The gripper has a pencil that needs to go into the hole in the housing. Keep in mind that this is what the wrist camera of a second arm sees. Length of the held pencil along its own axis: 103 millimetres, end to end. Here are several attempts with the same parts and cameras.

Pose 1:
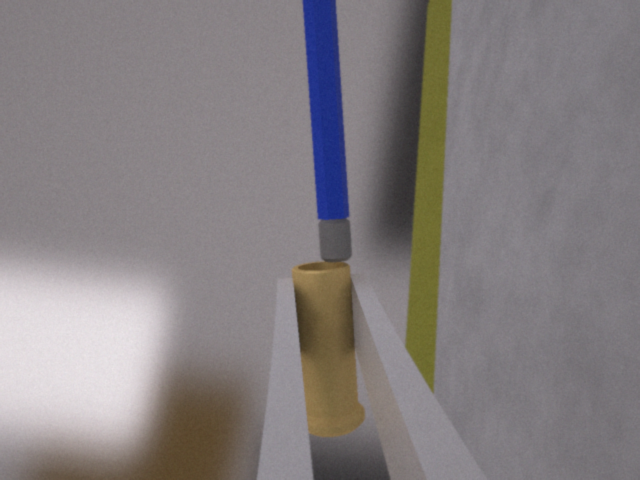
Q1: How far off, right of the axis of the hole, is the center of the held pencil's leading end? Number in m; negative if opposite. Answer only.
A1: +0.0039
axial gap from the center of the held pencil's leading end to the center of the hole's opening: 0.0010 m

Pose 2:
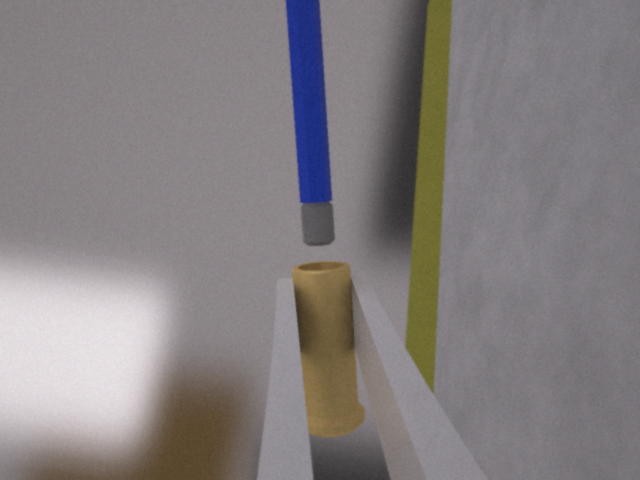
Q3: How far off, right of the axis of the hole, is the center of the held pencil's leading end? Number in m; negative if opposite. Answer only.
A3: 0.0000
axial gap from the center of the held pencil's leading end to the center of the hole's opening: 0.0054 m

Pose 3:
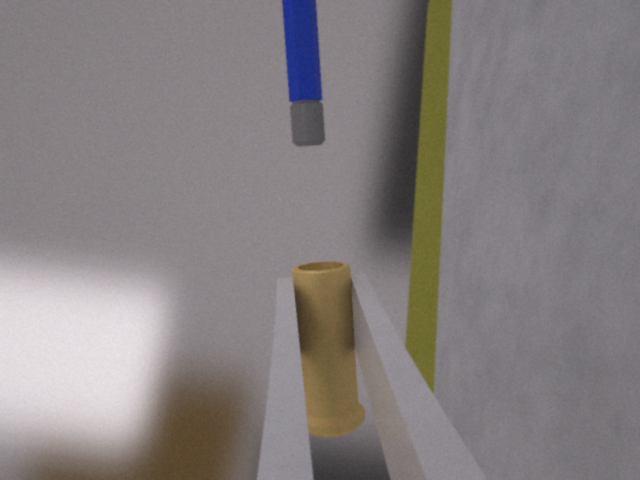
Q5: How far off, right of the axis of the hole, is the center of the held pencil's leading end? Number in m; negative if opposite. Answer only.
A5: -0.0008
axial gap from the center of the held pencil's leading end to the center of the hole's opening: 0.0289 m

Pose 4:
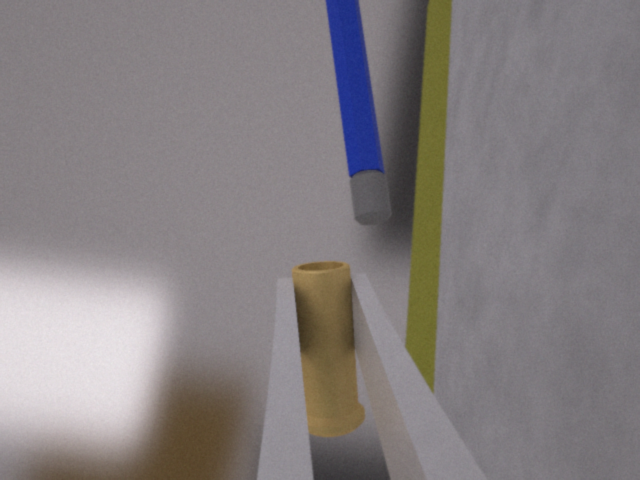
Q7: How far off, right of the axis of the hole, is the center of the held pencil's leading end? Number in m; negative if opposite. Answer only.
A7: +0.0124
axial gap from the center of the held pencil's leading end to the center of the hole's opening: 0.0119 m

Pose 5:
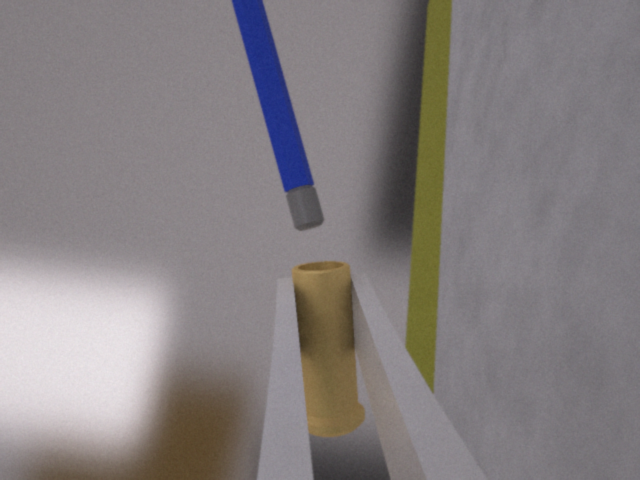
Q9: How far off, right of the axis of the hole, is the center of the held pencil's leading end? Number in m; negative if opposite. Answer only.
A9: -0.0018
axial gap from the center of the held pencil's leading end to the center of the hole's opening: 0.0089 m

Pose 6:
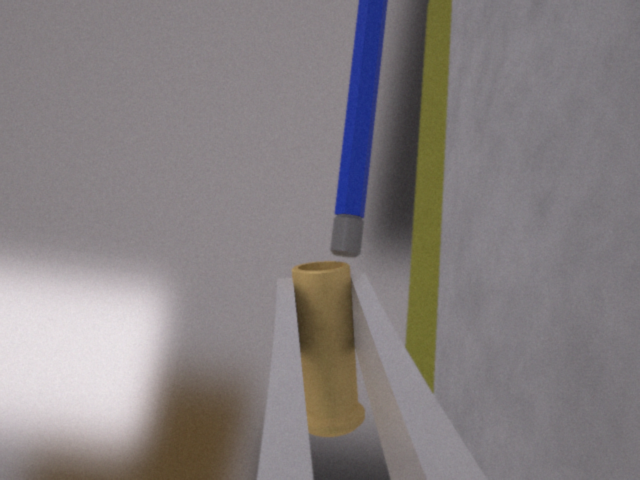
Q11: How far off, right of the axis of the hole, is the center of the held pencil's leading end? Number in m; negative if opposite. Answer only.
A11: +0.0061
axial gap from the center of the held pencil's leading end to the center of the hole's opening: 0.0010 m

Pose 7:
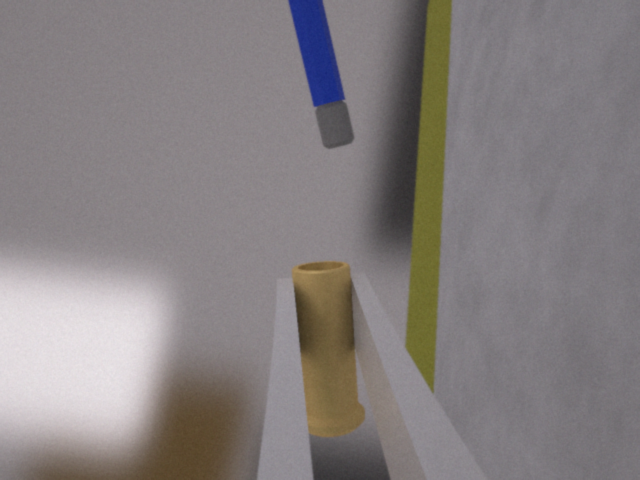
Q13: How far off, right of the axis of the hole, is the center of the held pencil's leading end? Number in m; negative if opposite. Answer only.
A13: +0.0065
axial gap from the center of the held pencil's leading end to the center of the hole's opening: 0.0284 m

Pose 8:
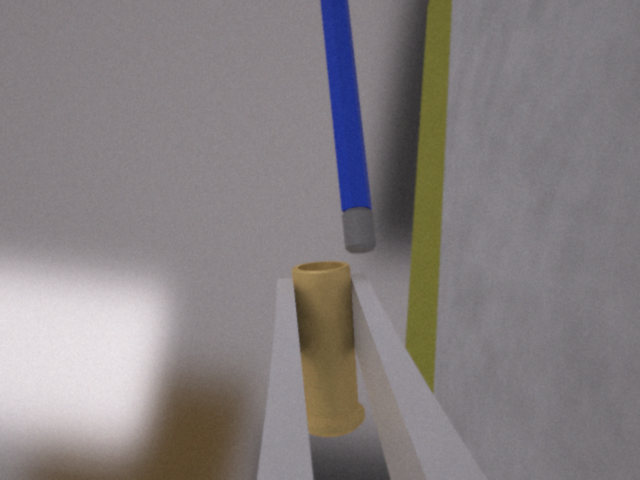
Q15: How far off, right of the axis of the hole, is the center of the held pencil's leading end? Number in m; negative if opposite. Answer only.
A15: +0.0101
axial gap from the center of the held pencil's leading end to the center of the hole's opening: 0.0029 m
